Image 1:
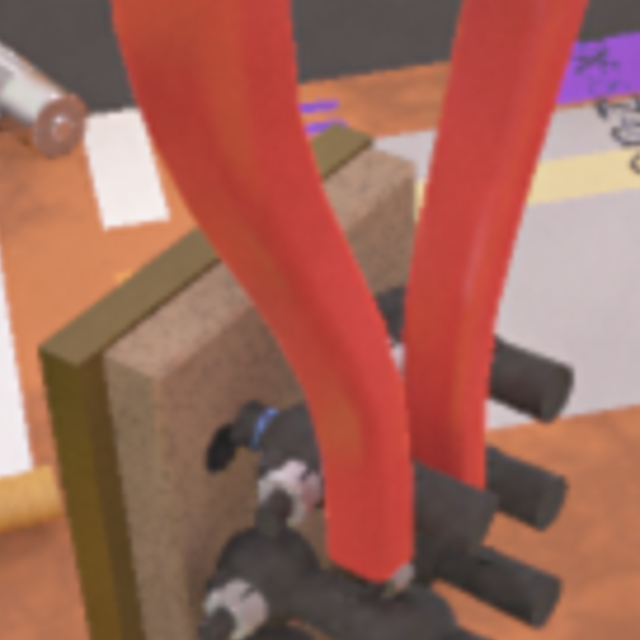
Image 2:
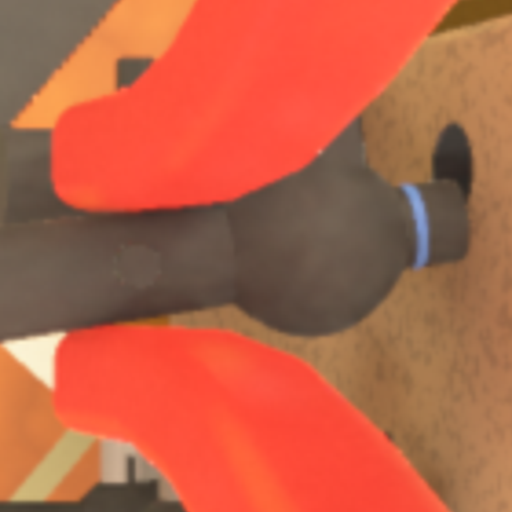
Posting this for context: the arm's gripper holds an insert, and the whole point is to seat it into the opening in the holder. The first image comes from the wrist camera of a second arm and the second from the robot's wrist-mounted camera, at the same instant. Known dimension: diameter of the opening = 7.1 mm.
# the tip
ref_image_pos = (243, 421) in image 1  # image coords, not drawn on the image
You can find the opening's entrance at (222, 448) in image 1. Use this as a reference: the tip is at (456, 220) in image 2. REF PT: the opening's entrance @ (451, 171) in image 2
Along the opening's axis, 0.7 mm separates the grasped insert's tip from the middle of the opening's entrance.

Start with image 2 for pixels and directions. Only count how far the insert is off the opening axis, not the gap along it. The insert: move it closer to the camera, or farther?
Farther

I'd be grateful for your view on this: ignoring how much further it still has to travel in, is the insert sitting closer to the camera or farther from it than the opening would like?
closer

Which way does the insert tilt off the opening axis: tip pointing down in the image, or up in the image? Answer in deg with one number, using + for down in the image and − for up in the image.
-8

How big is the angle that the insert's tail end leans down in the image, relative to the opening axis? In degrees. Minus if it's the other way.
8

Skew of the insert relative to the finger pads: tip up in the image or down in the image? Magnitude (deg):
up, 8 deg

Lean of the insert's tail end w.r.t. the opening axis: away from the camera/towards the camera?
away
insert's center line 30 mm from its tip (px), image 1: (445, 509)
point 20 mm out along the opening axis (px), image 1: (344, 505)
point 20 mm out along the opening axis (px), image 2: (198, 168)
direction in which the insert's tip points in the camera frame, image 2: [0.98, -0.14, 0.11]
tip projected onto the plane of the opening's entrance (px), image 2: (465, 220)
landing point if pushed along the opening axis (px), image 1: (238, 419)
